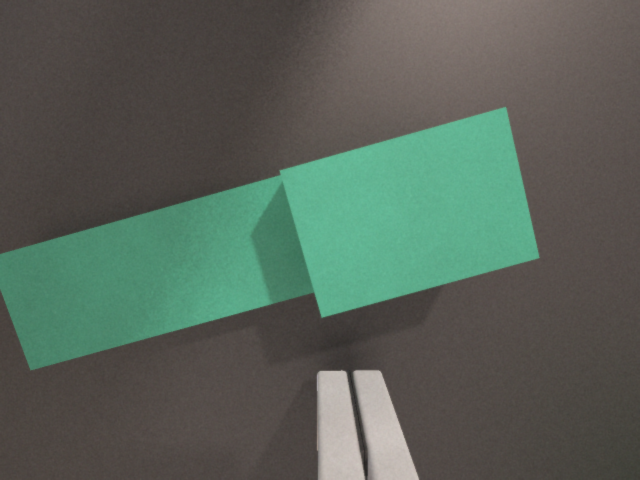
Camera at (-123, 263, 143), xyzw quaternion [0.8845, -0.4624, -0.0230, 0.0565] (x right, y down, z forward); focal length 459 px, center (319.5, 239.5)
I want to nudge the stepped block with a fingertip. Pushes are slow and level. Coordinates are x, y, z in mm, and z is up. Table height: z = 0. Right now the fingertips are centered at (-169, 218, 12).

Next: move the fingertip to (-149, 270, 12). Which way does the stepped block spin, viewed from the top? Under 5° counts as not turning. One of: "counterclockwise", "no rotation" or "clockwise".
clockwise

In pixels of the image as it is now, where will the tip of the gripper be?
(241, 245)

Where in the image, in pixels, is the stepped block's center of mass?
(294, 235)
